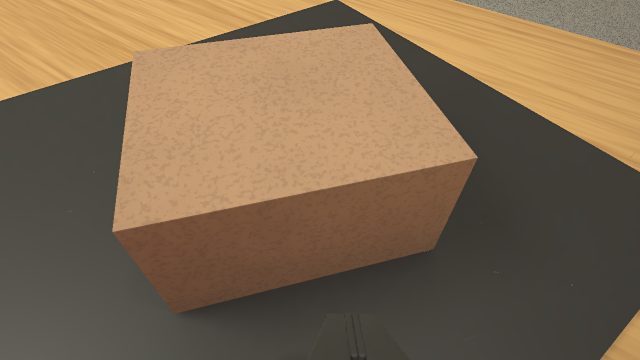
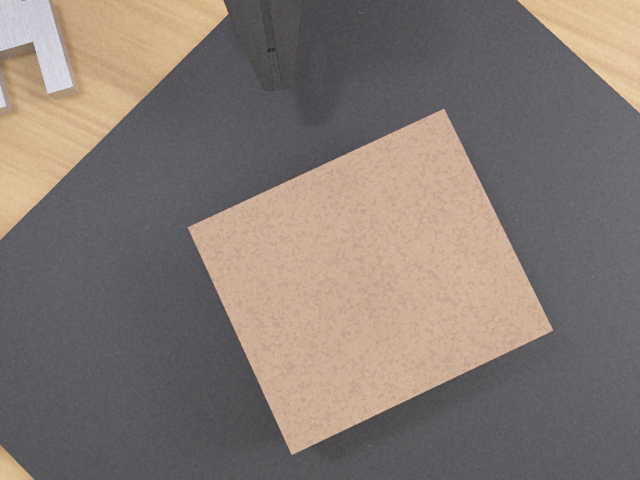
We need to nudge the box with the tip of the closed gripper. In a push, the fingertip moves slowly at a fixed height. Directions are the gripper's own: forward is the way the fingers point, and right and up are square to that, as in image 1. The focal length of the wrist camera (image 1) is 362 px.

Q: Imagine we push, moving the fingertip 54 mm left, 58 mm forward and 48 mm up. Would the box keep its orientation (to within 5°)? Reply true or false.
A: false

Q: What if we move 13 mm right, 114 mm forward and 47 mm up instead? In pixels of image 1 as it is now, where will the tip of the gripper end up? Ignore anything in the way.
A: (358, 138)
